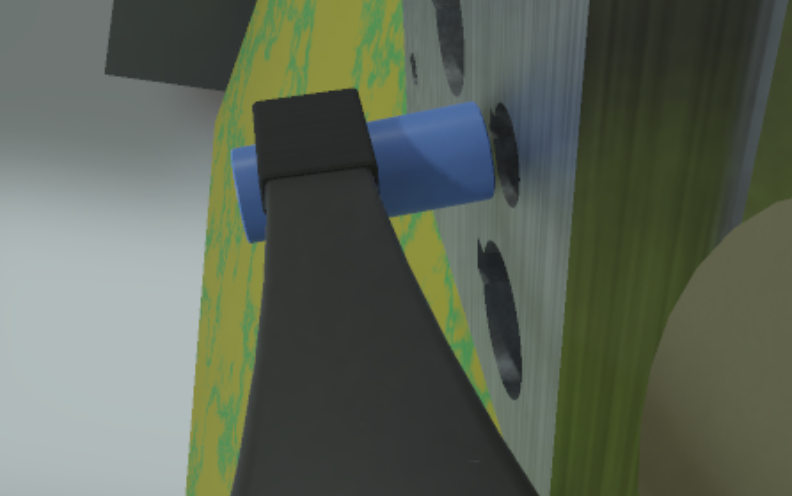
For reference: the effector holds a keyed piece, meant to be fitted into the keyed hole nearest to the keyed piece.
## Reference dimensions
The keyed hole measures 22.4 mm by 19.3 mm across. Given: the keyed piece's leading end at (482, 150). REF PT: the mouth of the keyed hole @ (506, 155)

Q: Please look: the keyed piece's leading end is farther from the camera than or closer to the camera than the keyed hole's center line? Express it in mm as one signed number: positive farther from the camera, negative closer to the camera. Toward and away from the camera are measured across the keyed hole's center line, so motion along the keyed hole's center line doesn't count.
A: 11
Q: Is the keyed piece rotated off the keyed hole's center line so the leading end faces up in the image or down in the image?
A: up
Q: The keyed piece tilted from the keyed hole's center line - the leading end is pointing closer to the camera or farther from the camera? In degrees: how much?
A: closer, 1°
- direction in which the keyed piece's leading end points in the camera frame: [0.97, -0.19, -0.13]
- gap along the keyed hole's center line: 2 mm
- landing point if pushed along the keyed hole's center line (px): (493, 148)
